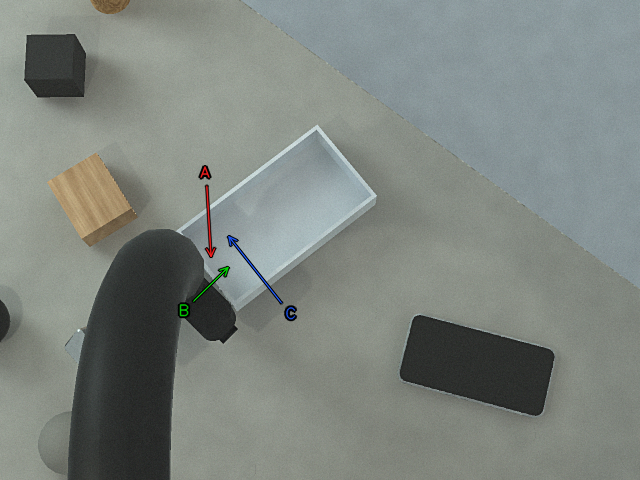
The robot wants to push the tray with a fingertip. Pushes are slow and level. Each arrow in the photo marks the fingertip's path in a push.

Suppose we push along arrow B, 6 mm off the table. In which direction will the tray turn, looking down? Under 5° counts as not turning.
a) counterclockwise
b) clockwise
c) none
c

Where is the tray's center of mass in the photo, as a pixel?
(277, 219)
